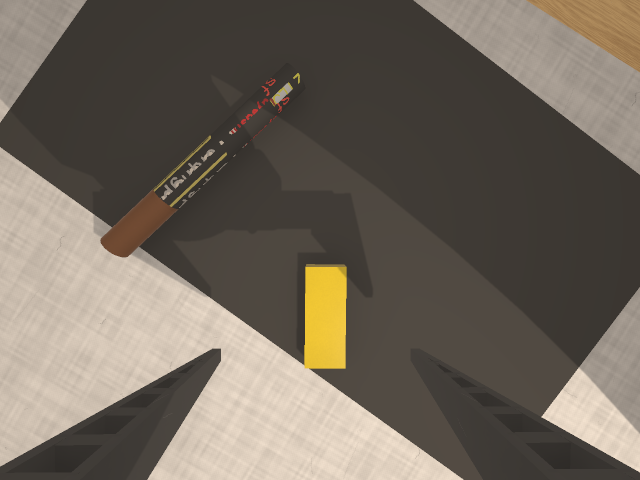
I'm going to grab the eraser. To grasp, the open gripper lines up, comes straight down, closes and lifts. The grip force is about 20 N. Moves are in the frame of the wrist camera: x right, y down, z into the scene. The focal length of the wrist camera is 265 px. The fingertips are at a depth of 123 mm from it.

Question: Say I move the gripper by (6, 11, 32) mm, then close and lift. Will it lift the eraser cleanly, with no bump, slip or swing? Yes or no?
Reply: Yes

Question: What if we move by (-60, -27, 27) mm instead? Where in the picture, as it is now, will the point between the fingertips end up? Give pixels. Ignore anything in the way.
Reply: (211, 287)

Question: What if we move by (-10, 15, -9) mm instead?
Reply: (292, 397)

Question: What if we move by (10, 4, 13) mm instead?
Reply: (336, 351)
